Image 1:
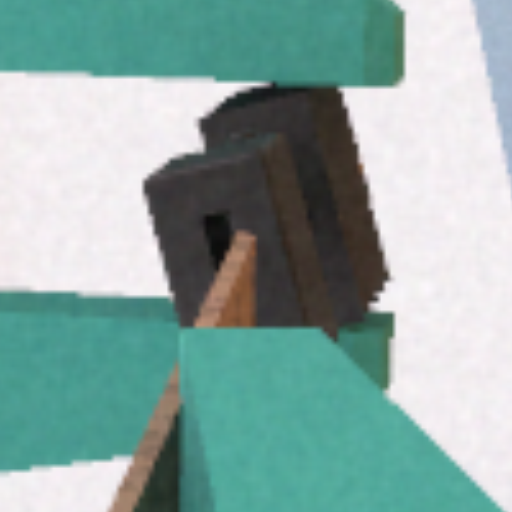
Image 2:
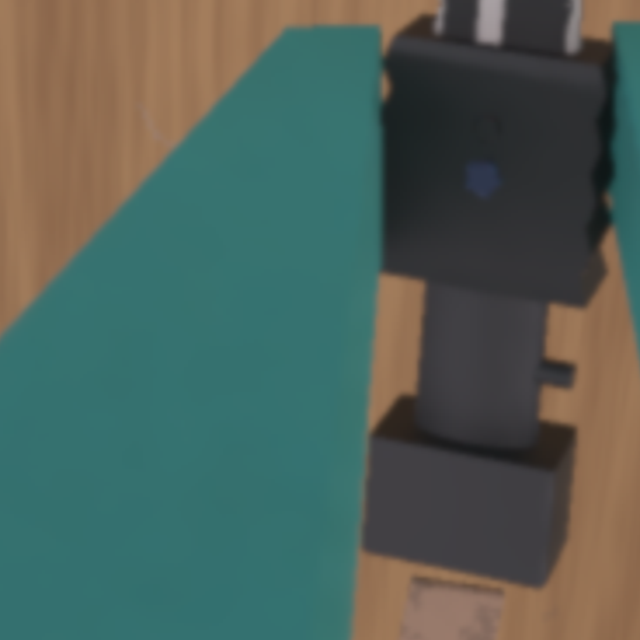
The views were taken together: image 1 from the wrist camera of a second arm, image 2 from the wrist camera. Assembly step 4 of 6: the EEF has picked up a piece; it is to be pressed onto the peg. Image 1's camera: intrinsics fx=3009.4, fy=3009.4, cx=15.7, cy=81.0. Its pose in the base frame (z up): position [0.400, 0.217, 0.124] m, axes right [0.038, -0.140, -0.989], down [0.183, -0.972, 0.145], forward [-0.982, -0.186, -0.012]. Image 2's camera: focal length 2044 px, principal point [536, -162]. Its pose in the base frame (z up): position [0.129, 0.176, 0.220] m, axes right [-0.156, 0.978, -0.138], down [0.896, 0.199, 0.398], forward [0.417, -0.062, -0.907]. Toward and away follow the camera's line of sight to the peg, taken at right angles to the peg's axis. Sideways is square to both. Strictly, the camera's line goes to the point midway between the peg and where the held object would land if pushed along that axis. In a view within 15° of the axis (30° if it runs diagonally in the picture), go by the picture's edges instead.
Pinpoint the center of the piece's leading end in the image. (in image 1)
[229, 274]

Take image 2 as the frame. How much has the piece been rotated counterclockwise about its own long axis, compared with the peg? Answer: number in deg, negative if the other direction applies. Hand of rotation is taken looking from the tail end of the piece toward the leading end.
-17

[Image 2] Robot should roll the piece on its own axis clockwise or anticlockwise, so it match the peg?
anticlockwise

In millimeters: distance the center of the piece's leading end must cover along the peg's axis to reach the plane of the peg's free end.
3.6 mm

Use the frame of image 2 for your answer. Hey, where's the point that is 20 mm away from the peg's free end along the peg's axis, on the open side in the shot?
[509, 322]

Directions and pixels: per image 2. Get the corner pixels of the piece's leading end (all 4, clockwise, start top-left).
[391, 504], [569, 541], [544, 593], [358, 554]

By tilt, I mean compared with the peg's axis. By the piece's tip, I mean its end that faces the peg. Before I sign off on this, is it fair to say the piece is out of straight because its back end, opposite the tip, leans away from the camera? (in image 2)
Yes

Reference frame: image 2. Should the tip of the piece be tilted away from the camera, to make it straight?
Yes

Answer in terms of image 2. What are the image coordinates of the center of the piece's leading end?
[465, 547]

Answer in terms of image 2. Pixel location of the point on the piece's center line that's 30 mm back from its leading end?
[500, 130]

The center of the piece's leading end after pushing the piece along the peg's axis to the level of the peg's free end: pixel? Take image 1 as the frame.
[221, 292]

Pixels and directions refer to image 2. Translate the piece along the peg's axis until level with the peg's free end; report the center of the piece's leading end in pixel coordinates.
[456, 594]

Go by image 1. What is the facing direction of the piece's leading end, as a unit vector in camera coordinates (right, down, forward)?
[-0.23, 0.11, -0.97]

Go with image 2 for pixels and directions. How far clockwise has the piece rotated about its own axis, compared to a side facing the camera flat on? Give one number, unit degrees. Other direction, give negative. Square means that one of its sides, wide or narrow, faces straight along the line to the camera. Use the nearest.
+13

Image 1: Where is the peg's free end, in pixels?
[245, 290]

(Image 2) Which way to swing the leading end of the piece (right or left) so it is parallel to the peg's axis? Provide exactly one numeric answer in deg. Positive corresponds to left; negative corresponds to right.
+6

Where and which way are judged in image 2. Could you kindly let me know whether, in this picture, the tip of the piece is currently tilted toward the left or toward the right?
The tip is tilted toward the right.

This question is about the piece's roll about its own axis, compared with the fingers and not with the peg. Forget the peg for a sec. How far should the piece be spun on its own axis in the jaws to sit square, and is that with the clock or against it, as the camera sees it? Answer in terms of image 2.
16 degrees against the clock

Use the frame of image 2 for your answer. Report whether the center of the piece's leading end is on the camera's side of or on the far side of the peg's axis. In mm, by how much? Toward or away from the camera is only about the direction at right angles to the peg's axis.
Camera's side, 1.3 mm

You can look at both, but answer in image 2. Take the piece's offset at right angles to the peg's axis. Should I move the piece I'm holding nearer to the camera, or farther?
I should move it farther.

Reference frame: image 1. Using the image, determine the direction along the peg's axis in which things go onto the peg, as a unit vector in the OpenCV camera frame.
[-0.19, 0.21, -0.96]

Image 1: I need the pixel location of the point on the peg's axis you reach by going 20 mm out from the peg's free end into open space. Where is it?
[283, 201]

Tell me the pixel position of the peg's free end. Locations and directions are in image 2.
[458, 584]

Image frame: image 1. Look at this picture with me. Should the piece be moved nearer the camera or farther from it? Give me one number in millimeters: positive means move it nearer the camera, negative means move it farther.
+0.6 mm
